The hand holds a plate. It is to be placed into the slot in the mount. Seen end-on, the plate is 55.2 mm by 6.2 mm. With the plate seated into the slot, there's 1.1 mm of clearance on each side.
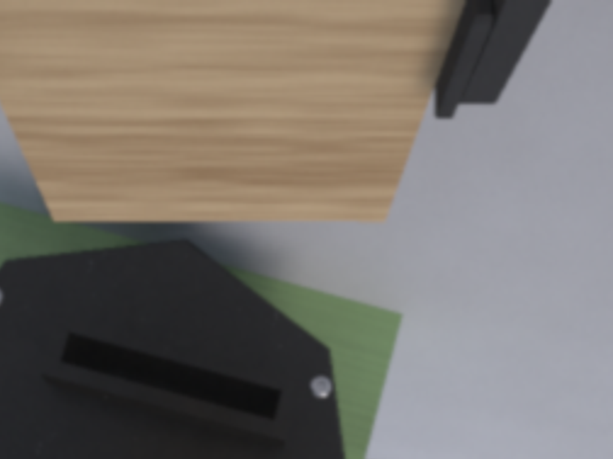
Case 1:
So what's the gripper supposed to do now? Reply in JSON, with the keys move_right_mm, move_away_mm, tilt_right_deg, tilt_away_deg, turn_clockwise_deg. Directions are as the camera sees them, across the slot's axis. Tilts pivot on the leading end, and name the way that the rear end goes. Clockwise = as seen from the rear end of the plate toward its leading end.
{"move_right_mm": -12.1, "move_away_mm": -5.4, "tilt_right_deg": 2, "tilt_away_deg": 0, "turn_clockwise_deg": 15}
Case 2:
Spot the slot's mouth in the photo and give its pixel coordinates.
[171, 376]
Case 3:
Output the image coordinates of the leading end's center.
[219, 203]
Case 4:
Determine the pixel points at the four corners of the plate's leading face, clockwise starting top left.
[54, 185], [384, 186], [384, 222], [54, 221]
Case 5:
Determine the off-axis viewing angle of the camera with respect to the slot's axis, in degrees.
18°
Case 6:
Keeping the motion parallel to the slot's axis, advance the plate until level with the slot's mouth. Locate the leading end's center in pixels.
[217, 353]
